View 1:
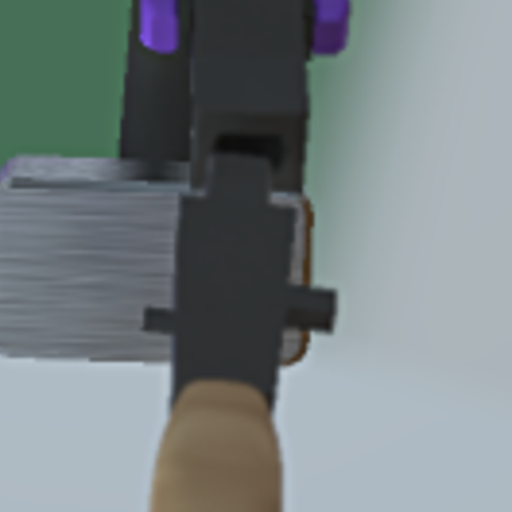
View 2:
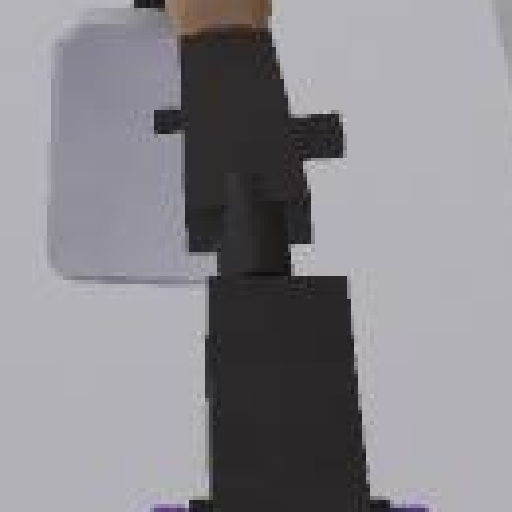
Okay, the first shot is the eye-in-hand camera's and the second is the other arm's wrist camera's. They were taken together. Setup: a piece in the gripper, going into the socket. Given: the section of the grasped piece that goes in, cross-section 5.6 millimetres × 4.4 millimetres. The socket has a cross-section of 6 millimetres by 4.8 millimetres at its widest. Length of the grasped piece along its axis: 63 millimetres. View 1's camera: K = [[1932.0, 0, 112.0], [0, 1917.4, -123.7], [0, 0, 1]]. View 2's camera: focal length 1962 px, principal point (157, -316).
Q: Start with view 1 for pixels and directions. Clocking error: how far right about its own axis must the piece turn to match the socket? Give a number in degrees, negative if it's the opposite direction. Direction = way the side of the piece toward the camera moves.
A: -3
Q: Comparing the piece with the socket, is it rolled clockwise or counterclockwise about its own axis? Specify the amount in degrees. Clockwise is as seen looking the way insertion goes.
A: 3° clockwise
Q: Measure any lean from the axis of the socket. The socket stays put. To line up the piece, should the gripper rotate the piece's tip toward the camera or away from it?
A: Rotate the tip 2° away from the camera.
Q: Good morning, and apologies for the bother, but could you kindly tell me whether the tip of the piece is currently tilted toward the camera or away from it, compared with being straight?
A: Toward
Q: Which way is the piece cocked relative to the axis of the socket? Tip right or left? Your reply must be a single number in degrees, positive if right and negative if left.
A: 4
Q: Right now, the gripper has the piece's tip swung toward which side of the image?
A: Right
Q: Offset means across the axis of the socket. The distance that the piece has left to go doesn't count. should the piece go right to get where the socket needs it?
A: yes
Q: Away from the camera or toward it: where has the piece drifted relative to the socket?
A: Toward it
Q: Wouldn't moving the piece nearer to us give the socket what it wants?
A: No
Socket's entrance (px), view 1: (249, 152)
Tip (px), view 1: (239, 168)
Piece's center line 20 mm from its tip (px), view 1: (226, 349)
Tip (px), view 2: (258, 295)
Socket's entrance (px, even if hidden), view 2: (274, 319)
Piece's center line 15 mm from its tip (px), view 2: (238, 142)
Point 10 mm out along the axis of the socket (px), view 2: (267, 214)
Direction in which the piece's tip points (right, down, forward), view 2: [0.06, 0.54, -0.84]
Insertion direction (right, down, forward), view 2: [0.00, 0.52, -0.86]
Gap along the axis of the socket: 3 mm
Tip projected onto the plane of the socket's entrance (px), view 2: (260, 327)
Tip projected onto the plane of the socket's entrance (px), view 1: (238, 145)
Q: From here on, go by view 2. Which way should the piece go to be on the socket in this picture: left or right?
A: right
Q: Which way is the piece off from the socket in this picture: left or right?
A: left
